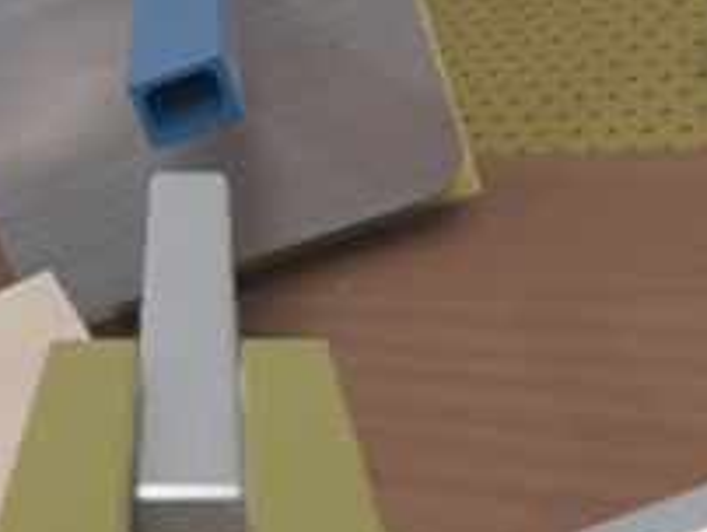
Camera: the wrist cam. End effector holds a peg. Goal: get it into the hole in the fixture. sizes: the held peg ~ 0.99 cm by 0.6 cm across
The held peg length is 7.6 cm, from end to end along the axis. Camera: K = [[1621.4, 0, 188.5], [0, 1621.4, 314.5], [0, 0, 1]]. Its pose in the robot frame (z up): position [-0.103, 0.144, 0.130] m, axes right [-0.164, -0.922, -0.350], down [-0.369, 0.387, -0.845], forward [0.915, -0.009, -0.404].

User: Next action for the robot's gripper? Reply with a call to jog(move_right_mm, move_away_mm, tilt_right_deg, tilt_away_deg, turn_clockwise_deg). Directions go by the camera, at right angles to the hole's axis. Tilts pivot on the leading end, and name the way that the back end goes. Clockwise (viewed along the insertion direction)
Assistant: jog(-0.5, -1.9, 0, 0, -21)

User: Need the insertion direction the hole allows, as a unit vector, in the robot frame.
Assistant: [0.98, -0.18, 0.00]

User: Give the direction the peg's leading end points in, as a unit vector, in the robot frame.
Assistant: [0.98, -0.18, 0.00]

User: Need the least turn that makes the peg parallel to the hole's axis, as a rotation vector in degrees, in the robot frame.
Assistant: [0, 0, 0]

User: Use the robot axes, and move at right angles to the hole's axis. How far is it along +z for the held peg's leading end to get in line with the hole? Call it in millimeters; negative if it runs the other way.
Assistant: 2
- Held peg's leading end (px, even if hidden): (188, 194)
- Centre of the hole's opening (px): (185, 101)
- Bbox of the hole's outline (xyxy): [139, 65, 230, 137]
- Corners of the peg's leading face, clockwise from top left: (153, 176), (224, 176), (223, 213), (154, 213)
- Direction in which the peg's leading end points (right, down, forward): [0.00, -0.43, 0.90]
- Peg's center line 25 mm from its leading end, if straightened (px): (188, 274)
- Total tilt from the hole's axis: 0°
